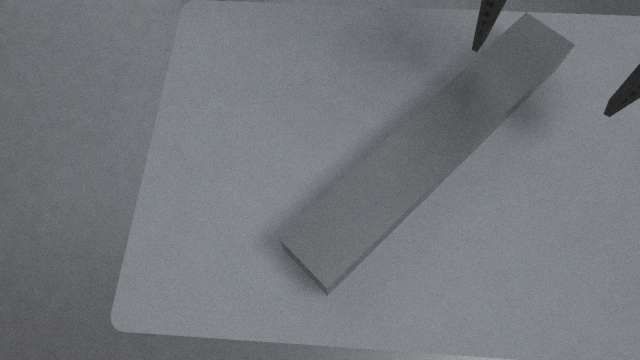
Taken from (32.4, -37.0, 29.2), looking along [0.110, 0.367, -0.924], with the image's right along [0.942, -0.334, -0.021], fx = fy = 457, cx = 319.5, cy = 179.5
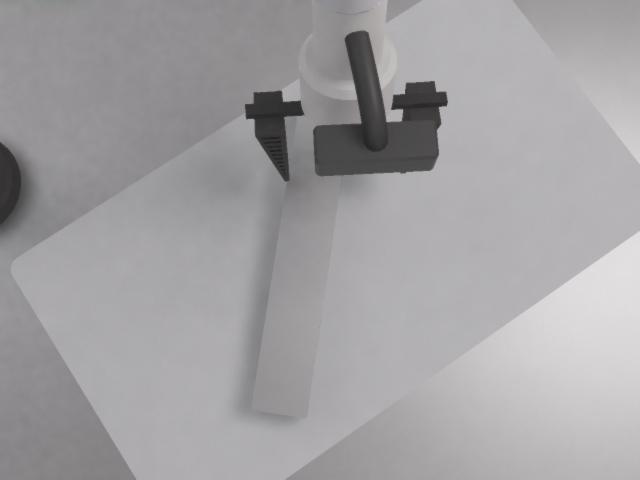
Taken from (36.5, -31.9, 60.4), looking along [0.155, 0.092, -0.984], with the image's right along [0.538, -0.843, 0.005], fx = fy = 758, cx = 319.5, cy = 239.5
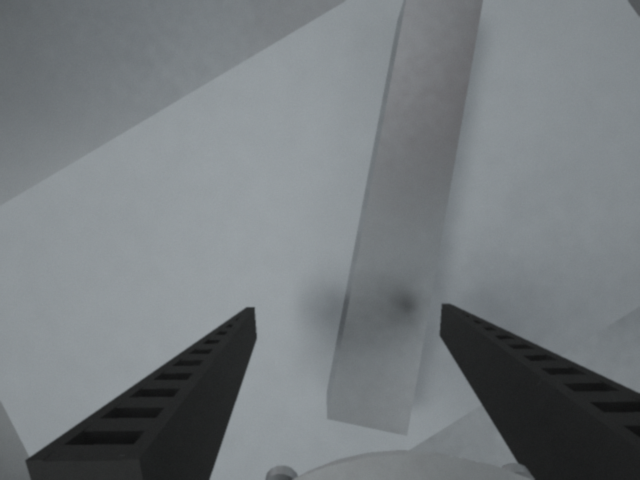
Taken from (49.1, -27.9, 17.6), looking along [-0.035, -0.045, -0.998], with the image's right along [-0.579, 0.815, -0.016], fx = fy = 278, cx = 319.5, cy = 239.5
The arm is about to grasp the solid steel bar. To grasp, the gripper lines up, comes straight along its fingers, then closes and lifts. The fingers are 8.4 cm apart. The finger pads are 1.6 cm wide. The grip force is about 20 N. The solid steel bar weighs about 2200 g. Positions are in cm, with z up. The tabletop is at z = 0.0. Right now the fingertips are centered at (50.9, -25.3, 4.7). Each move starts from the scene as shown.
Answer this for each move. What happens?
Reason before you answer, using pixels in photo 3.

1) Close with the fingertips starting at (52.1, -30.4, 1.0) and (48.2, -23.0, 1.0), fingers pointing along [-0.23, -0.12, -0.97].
Open fingertips: (260, 272) and (400, 291)
Their height above the table: 1.0 cm
Way in: a finger hits the solid steel bar at (407, 320).
Answer: A finger hits the solid steel bar on the way in.

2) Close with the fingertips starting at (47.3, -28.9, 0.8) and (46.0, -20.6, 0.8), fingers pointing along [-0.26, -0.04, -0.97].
Open fingertips: (327, 221) and (454, 283)
Their height above the table: 0.8 cm
Way in: clear.
The fingers overlap it by 2.3 cm from their tips.
Width at the pads: 4.9 cm
Once gripped, the pads press on it about 15° from head-on.
Weight: about 2200 g
Center of mass: (401, 202)
That's more twist than the pads can resist.
Answer: It swings in the fingers, since they grip too far from its center of mass.
